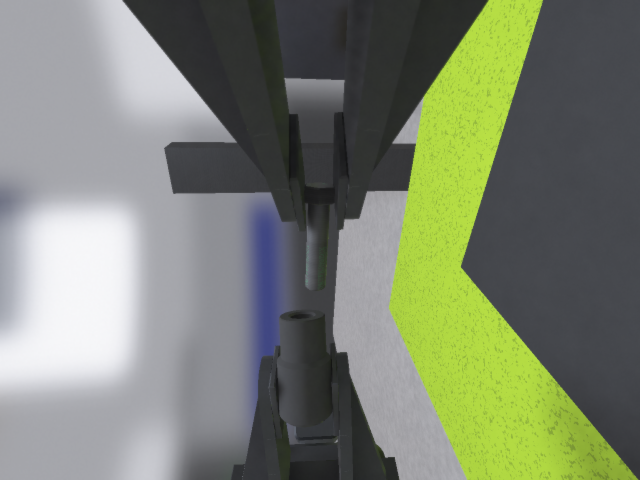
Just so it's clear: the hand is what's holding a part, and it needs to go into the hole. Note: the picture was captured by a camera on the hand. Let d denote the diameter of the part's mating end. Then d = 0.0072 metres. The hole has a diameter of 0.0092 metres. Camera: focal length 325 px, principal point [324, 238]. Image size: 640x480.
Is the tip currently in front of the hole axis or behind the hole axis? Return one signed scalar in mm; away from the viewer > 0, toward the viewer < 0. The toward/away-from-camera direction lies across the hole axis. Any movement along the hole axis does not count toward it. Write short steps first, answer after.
Tip at [315, 287], hole at [302, 314]
Gap along the axis ≈ 12.2 mm
Pushed straight in, it lands at [316, 321]
Its miss has a component of 7.2 px toward the viewer
Scale that way ≈ 0.72 px/mm
Offset = 7.2 / 0.72 = 10.0 mm
Answer: -10.0
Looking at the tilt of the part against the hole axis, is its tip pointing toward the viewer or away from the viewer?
Away
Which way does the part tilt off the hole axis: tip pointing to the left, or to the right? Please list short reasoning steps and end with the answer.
Tip at [315, 287]
30 mm back along its center line: [318, 205]
If it were straight, that would be at [311, 203]
The difference has a component of 6.1 px to the right
At about 2.95 px/mm, that's 6.1 / 2.95 = 2.1 mm
Its tail end leans asin(2.1 / 30) = 4° that way, so its tip points to the left
Answer: Left
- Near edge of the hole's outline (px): [301, 318]
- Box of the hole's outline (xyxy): [290, 311, 313, 318]
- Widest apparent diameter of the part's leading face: 15 px
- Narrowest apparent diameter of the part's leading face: 7 px
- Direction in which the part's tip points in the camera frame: [-0.05, 0.94, 0.34]
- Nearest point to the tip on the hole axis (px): [300, 283]
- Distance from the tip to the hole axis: 11.3 mm
